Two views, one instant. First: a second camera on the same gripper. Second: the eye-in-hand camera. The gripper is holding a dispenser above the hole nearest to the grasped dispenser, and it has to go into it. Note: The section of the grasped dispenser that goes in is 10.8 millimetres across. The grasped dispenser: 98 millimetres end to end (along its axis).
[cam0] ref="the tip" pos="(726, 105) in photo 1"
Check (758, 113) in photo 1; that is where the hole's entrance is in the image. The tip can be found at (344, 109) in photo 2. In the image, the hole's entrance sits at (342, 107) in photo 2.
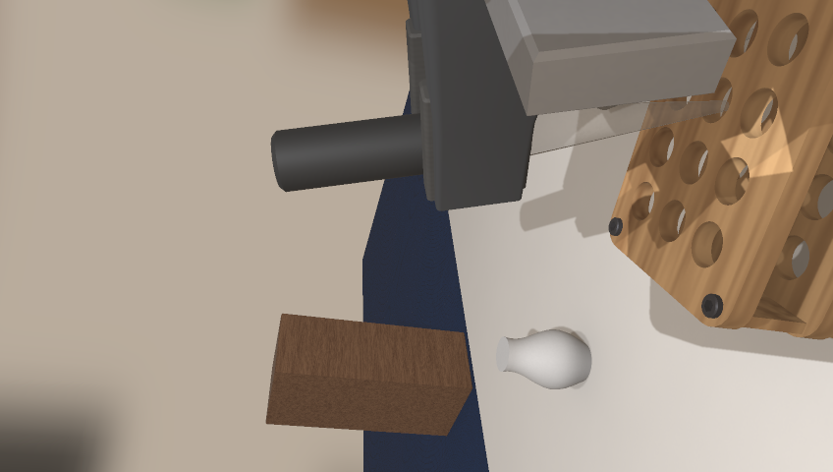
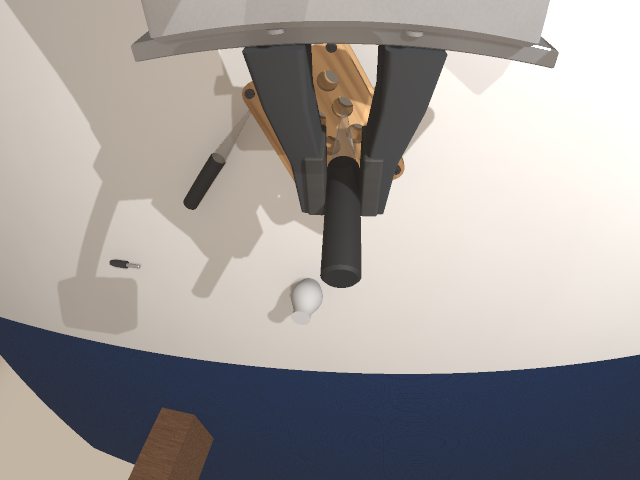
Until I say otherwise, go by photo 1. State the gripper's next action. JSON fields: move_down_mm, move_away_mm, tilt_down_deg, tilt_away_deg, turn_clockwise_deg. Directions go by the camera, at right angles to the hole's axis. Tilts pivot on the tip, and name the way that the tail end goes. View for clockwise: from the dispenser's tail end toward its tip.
{"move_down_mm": 0.1, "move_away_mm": 2.6, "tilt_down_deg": -18, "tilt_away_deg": -4, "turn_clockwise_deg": 0}
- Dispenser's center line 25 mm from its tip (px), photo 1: (615, 119)
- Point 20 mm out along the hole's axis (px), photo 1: (681, 96)
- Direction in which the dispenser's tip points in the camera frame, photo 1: [0.99, -0.13, 0.07]
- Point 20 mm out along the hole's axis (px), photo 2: (337, 116)
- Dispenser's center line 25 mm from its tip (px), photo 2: (343, 138)
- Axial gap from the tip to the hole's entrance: 10.3 mm
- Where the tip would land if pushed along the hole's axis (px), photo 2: (346, 105)
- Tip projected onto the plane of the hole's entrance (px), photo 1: (766, 114)
